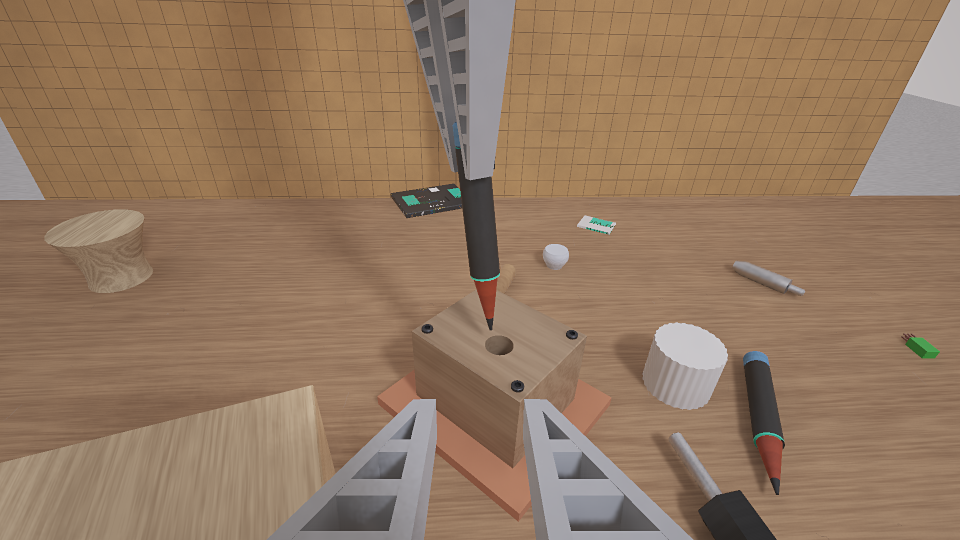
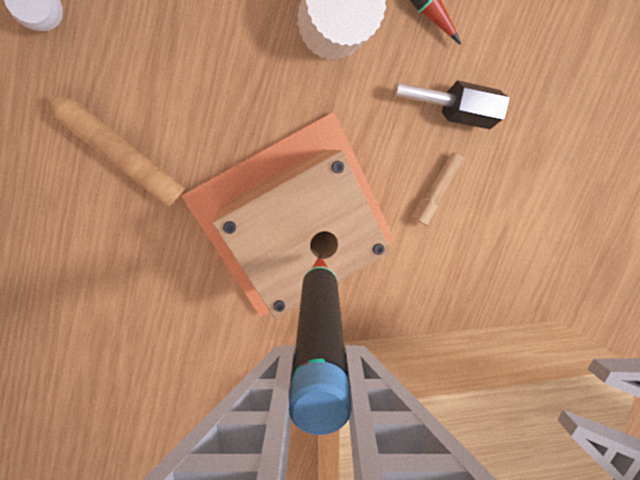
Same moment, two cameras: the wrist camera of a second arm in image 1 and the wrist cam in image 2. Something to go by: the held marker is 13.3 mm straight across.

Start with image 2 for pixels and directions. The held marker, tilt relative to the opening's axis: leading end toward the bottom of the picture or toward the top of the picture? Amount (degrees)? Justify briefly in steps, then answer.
Leading end at [320, 256]
50 mm back along its center line: [320, 310]
If it were straight, that would be at [348, 301]
The difference has a component of 8.6 px toward the bottom of the picture
At about 2.86 px/mm, that's 8.6 / 2.86 = 3.0 mm
Its back end leans asin(3.0 / 50) = 3° that way, so its leading end points toward the top of the picture
=> up, 3°
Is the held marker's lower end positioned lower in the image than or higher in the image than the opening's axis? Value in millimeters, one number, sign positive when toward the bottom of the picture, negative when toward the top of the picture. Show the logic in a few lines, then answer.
Leading end at [320, 256], opening at [324, 245]
Gap along the axis ≈ 7.7 mm
Pushed straight in, it lands at [317, 252]
Its miss has a component of 6.5 px toward the bottom of the picture
Scale that way ≈ 2.04 px/mm
Offset = 6.5 / 2.04 = 3.2 mm
=> 3.2
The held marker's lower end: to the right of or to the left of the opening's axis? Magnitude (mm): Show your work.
Leading end at [320, 256], opening at [324, 245]
Gap along the axis ≈ 7.7 mm
Pushed straight in, it lands at [317, 252]
Its miss has a component of 7.1 px to the left
Scale that way ≈ 2.08 px/mm
Offset = 7.1 / 2.08 = 3.4 mm
=> left, 3.4 mm
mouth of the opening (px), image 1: [499, 345]
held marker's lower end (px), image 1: [490, 329]
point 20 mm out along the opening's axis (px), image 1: [501, 311]
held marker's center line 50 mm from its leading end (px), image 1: [480, 229]
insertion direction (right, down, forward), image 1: [-0.03, 0.84, 0.54]
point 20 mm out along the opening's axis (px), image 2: [333, 257]
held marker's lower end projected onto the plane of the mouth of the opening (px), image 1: [490, 342]
